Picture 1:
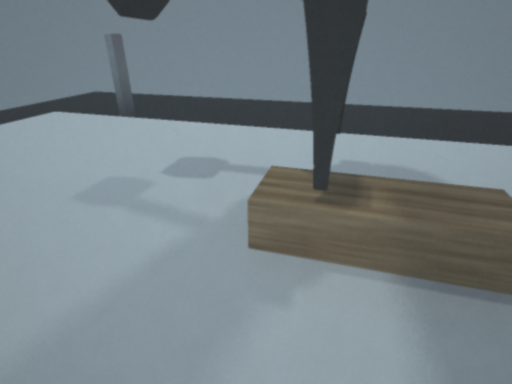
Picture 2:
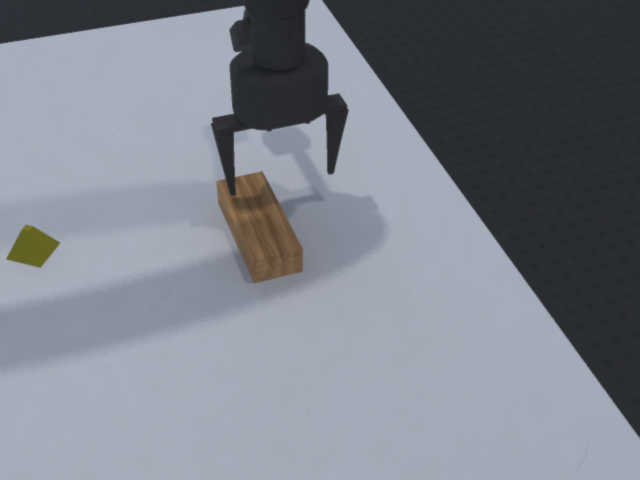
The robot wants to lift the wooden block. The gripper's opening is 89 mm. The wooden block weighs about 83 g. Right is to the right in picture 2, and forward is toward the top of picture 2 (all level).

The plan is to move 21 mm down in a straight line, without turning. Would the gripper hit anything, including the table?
Yes.
